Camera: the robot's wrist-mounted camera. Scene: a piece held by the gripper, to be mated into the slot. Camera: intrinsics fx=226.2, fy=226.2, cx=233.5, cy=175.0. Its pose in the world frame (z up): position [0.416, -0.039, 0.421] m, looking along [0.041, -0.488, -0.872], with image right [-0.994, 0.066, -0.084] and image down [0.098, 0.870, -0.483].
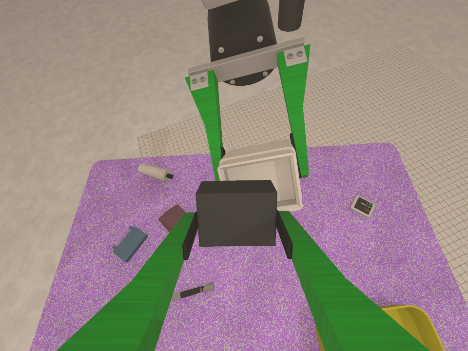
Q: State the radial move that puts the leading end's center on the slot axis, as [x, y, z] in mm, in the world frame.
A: [-15.5, -3.4, 6.5]

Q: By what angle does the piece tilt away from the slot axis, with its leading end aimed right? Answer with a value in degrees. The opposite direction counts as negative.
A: -7.1

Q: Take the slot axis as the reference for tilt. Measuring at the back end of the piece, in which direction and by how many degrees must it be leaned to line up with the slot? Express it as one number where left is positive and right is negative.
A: +7.1°

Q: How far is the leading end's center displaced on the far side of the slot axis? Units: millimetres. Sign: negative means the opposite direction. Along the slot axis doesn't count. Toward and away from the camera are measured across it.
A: 10.8

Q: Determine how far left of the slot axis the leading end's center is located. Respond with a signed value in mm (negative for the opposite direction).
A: 13.3

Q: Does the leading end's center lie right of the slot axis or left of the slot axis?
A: Left

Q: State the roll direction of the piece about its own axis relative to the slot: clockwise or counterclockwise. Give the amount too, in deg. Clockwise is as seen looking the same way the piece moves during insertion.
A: Clockwise, 11.2 degrees

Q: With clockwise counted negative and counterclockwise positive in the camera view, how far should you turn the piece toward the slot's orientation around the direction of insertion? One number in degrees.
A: +11.2°

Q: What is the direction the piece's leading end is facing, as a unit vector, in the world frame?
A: [0.01, -0.71, -0.71]

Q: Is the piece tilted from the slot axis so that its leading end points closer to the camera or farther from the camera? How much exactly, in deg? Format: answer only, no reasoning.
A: Farther, 3.7 degrees

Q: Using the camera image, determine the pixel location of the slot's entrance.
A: [260, 188]

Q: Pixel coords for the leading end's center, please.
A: [236, 203]

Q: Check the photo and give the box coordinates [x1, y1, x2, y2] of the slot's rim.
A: [222, 158, 297, 214]

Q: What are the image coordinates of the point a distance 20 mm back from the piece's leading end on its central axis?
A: [236, 217]

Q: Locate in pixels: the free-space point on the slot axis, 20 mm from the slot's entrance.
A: [259, 200]

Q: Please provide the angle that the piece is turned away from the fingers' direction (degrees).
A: 0.0 degrees

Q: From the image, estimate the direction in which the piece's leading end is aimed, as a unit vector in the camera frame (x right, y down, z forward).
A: [0.00, -0.27, 0.96]

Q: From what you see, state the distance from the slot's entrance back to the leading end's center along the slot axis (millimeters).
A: 8.2 mm

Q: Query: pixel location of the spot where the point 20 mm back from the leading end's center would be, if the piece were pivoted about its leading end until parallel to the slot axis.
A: [232, 218]
